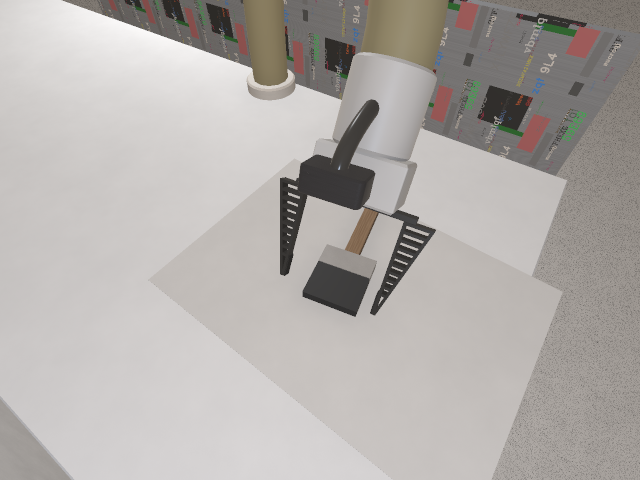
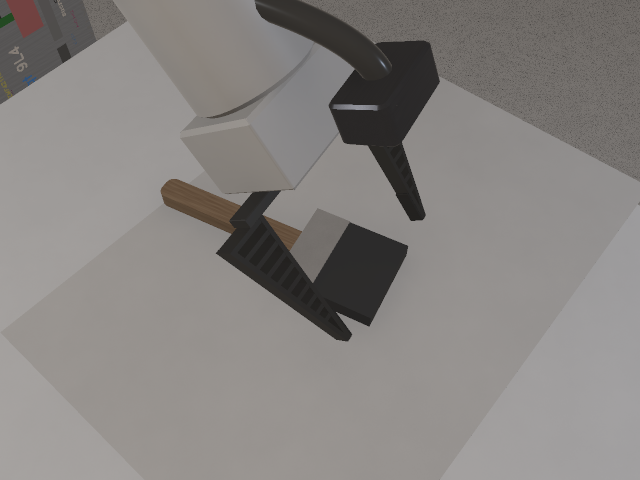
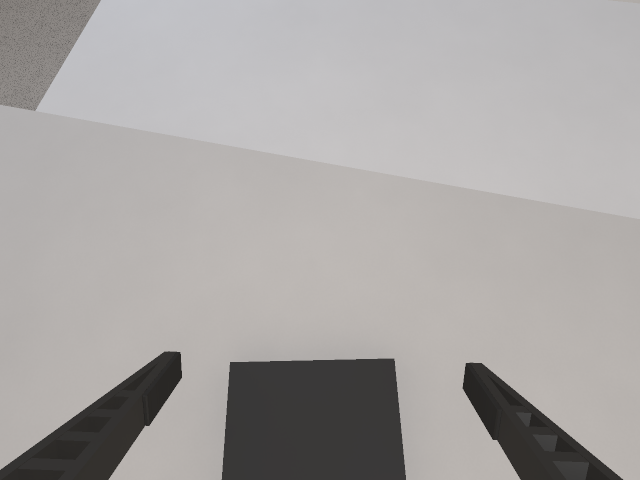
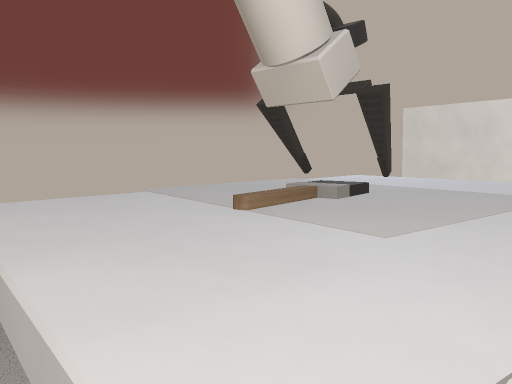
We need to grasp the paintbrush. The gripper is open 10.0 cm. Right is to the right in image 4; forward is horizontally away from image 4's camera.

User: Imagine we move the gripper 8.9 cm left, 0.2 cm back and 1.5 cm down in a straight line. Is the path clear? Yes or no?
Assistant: No
